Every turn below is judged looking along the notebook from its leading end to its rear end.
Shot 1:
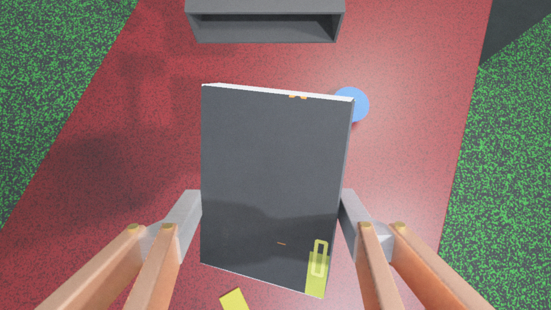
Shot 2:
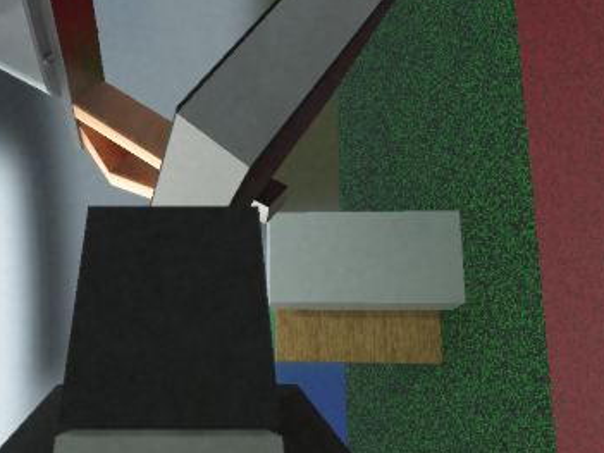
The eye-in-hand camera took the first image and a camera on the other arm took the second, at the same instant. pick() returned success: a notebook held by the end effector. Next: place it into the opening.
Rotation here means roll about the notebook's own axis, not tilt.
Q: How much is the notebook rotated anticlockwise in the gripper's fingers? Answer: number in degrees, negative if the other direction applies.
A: -18
